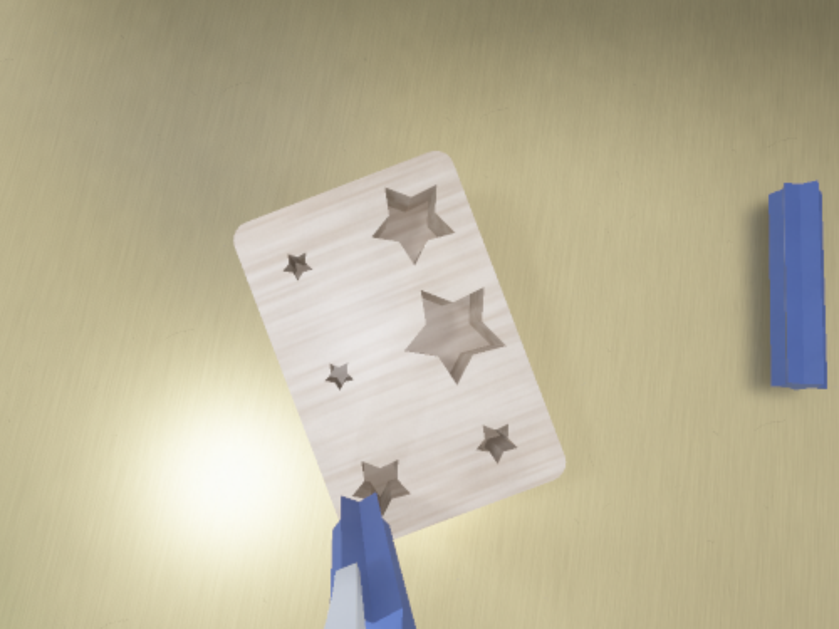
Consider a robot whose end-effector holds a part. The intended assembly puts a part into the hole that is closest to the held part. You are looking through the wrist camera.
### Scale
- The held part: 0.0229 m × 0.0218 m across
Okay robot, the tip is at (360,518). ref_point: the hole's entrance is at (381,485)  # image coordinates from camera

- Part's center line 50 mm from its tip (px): (365,566)
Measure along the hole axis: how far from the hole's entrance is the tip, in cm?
Can't tell exactly from nearly end-on: probably 0.30 to 3.20 cm. A look from the side would help.
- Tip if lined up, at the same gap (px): (382,497)
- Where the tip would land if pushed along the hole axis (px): (360,504)
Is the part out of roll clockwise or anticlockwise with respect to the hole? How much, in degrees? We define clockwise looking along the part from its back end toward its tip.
Anticlockwise, 2°
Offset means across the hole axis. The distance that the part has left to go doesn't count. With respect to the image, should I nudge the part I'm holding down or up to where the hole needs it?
up
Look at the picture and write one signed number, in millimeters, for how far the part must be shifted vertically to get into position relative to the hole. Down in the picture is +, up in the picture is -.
-8.4 mm
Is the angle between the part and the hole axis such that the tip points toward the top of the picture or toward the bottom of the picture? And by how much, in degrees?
Up, 1°
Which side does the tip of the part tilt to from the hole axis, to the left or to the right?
Left
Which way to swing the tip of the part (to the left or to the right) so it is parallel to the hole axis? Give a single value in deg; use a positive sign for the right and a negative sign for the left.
2
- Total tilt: 2°
